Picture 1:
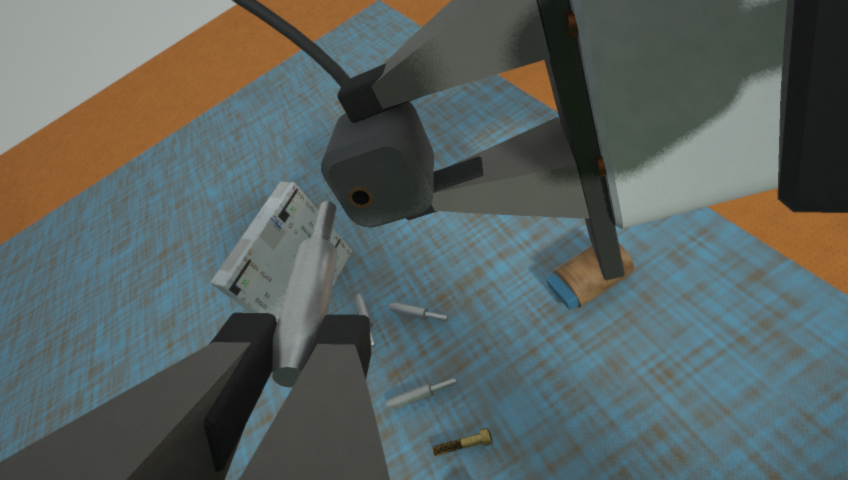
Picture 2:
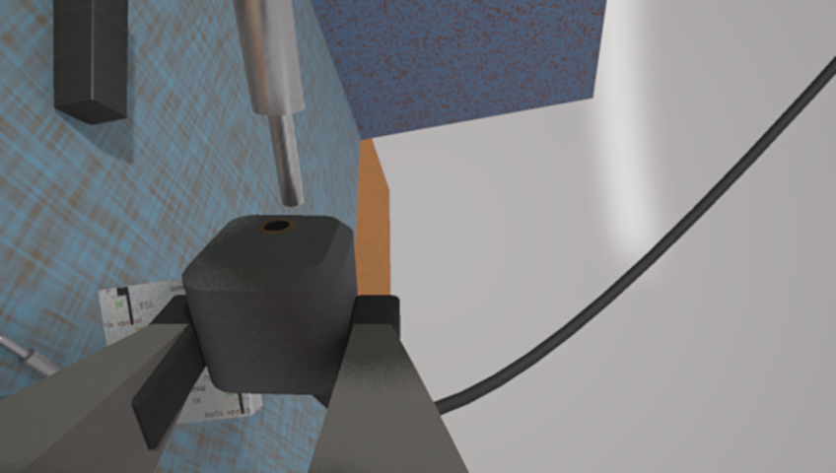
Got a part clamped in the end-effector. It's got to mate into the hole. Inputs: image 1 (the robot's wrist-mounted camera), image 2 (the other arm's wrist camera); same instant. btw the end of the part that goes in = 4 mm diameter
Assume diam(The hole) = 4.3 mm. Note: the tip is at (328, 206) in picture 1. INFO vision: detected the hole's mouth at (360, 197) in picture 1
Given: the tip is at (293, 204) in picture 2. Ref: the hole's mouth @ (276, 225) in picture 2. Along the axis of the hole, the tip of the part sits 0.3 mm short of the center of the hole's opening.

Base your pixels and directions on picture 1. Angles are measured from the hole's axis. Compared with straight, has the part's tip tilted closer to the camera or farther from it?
Farther from the camera.
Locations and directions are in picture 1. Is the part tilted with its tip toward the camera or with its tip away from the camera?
It's tilted 4° with its tip away from the camera.
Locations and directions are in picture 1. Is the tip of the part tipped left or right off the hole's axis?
Left
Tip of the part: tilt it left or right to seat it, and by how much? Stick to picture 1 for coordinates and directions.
Right by 3°
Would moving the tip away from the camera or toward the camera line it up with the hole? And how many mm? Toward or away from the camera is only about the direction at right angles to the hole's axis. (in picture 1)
Toward, 5.1 mm
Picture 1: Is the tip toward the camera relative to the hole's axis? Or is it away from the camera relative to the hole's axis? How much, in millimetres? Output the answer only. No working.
Away, 5.1 mm
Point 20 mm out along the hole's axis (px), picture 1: (348, 253)
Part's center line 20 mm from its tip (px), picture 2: (277, 95)
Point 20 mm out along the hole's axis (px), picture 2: (257, 105)
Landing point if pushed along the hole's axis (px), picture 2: (293, 205)
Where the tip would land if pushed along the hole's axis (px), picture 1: (328, 206)
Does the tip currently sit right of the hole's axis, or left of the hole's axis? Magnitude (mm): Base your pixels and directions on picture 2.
Right, 3.4 mm
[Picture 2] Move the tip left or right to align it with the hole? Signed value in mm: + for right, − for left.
-3.4
